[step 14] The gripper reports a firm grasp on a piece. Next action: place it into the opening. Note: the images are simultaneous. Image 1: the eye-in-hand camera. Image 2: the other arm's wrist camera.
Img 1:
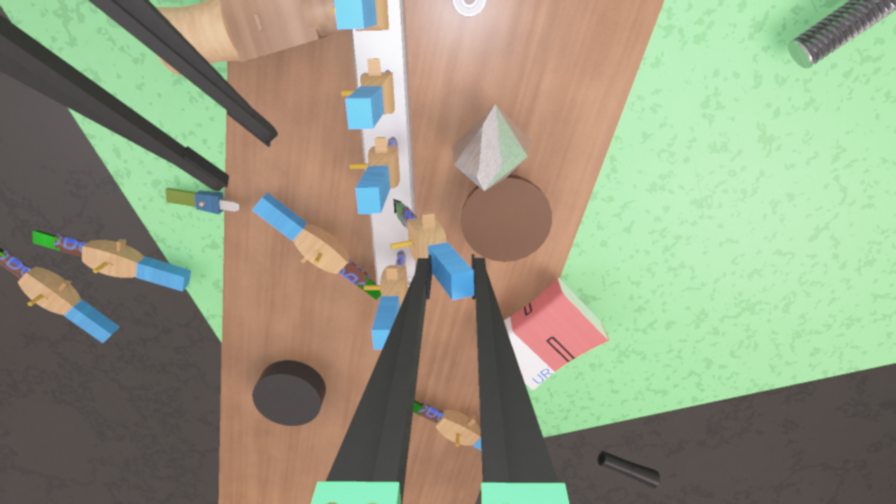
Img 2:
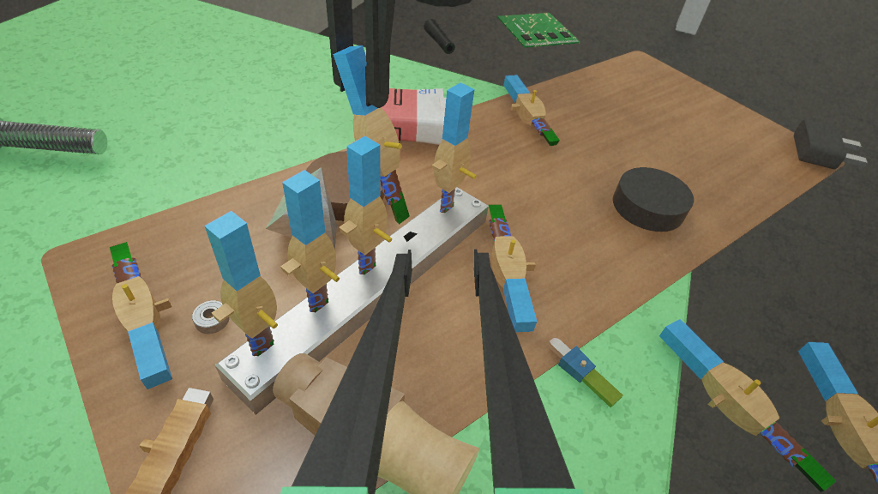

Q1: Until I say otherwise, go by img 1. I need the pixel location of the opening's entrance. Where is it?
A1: (397, 206)
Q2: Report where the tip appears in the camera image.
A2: (399, 208)
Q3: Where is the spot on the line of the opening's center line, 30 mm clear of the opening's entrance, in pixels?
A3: (390, 228)
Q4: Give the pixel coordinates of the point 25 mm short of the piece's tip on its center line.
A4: (413, 225)
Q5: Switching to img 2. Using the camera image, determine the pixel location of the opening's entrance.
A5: (409, 235)
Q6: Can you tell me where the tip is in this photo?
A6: (401, 219)
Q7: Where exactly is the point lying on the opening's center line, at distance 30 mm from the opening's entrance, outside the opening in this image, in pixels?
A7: (411, 194)
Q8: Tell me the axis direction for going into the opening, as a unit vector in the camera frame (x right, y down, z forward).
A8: [-0.08, 0.68, 0.72]
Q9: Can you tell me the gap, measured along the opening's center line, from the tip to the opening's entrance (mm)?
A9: 12.8
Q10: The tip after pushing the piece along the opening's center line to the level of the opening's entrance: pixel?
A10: (401, 236)
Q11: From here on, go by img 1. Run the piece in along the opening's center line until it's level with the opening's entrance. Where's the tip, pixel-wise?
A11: (402, 199)
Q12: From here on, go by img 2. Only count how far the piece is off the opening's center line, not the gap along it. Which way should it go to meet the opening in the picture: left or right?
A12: Right
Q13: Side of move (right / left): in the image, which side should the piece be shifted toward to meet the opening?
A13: Right
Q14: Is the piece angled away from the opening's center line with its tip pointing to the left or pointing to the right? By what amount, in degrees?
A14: 17 degrees right
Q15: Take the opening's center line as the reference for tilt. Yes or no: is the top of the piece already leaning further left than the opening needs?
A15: yes
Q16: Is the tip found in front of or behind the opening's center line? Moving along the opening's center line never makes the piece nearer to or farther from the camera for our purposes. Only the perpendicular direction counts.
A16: in front
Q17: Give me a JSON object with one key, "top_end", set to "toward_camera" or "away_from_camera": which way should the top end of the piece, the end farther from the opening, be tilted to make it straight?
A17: {"top_end": "toward_camera"}
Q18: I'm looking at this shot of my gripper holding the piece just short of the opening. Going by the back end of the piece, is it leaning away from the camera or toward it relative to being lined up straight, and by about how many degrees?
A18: Away from the camera, 13°
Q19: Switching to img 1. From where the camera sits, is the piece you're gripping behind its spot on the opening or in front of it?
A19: In front
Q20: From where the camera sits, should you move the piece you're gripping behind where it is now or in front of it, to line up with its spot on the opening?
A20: Behind
